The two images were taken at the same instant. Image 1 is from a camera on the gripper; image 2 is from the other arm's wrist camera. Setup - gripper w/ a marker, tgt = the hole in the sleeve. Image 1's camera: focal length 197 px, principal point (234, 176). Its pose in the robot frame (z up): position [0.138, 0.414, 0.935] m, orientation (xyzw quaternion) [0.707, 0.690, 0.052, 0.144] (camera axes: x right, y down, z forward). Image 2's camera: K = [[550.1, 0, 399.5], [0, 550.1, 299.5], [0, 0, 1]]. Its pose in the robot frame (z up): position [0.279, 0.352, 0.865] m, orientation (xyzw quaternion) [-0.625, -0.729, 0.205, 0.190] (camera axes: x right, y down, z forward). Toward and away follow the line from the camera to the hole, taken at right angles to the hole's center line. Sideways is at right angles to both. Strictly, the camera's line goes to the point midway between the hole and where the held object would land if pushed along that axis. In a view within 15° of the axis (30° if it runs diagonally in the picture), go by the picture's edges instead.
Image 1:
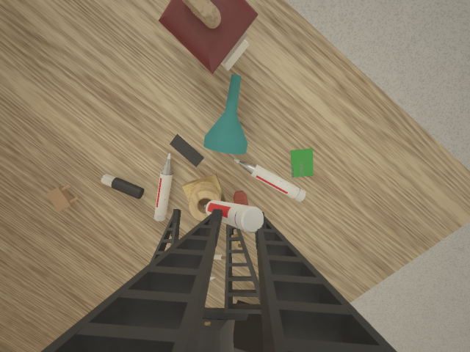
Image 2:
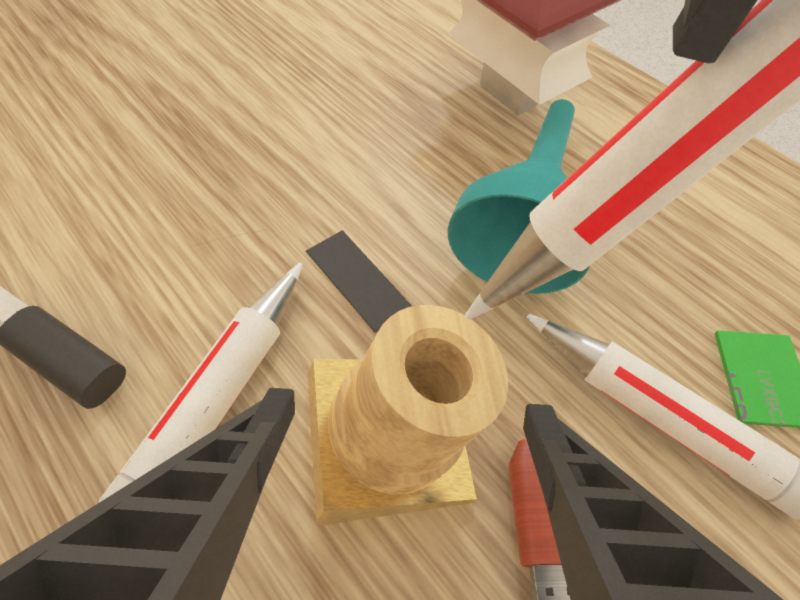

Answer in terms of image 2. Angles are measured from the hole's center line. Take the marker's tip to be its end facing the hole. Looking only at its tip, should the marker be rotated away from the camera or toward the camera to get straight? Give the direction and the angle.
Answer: Away from the camera, 19.1°
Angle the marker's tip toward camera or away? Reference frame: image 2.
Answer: away
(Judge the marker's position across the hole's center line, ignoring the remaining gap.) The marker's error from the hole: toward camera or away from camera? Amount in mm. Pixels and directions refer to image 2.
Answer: Away from camera, 5 mm.
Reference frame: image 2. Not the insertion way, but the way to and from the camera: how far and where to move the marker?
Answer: 5 mm closer to the camera
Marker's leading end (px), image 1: (205, 206)
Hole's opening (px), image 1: (205, 206)
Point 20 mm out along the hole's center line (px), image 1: (205, 213)
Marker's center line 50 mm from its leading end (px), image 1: (224, 211)
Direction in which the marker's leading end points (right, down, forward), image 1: [-0.43, 0.05, 0.90]
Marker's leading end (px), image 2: (467, 316)
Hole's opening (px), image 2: (442, 366)
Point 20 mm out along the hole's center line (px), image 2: (478, 321)
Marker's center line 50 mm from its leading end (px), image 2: (669, 145)
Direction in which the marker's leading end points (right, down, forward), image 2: [-0.60, 0.58, 0.55]
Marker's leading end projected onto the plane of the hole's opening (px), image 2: (443, 347)
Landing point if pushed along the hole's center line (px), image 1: (205, 201)
